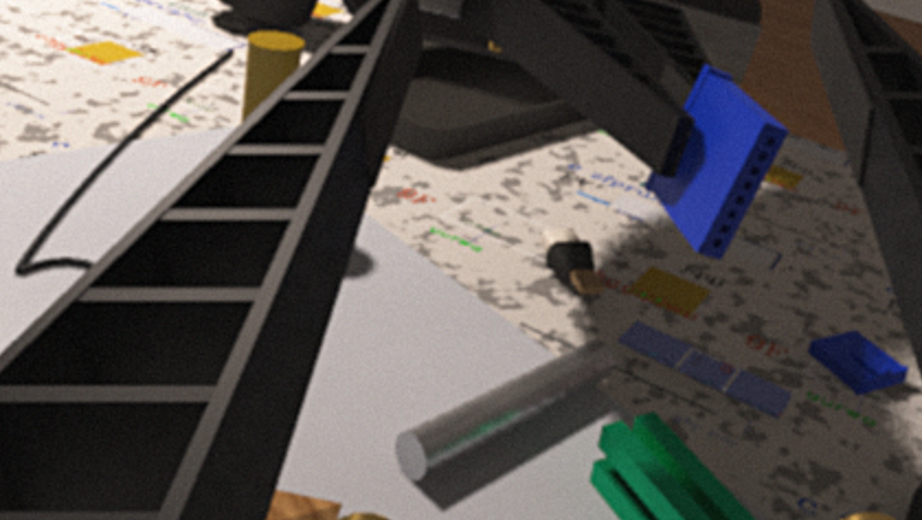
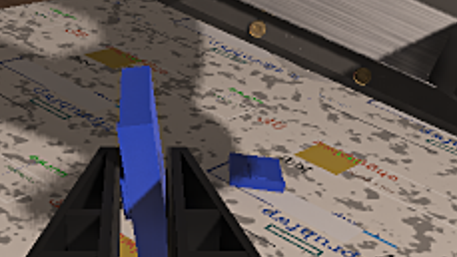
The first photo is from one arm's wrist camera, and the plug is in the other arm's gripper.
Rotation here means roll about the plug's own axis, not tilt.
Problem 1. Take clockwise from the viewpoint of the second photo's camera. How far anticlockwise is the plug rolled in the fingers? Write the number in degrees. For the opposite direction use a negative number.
8
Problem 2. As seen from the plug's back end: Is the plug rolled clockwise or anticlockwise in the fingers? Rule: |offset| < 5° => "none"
Anticlockwise
